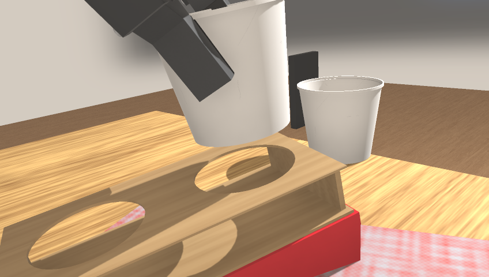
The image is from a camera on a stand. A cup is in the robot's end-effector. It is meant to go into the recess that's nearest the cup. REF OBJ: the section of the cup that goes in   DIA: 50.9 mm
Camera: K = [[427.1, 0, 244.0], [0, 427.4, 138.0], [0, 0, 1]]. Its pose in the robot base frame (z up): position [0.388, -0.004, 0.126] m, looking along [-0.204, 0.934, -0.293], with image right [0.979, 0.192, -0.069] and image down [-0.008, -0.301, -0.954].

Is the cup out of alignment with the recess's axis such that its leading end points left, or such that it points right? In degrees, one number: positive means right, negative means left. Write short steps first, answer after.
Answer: Leading end at (242, 128)
50 mm back along its center line: (220, 32)
If it were straight, that would be at (219, 33)
The difference has a component of 1.6 px right
At about 2.06 px/mm, that's 1.6 / 2.06 = 0.8 mm
Its rear end leans asin(0.8 / 50) = 1° that way, so its leading end points left
Answer: -1
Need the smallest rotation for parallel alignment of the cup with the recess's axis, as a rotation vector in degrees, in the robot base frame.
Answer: [3, 0, 0]
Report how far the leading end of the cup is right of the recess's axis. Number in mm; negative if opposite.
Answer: 3.9
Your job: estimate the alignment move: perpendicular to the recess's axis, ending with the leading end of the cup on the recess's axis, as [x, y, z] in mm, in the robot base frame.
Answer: [-1.7, -8.0, -1.0]
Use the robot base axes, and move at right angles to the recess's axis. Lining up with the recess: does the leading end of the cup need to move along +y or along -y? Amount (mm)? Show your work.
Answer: Move right ≈ -3.9 mm, along [0.95, 0.27, 0.16]
Move farther from the camera ≈ -7.3 mm, along [-0.28, 0.96, 0.06]
y: -3.9 × 0.27 + -7.3 × 0.96 = -8.1 mm
Answer: -y, 8.1 mm
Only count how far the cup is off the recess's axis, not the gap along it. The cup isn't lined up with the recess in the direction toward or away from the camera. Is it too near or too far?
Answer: Too far
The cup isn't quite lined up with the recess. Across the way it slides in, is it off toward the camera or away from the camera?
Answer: away
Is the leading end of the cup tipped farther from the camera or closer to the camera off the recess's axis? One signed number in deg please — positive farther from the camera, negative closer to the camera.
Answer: -3
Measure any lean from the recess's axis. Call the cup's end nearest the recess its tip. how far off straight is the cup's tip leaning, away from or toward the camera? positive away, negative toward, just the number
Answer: -3°
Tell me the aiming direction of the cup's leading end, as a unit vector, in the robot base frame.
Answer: [0.14, 0.05, -0.99]
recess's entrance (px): (244, 166)
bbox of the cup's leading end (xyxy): [195, 112, 289, 147]
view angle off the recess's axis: 66 degrees
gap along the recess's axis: 18.4 mm
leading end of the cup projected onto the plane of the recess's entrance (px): (249, 159)
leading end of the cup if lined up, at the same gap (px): (236, 134)
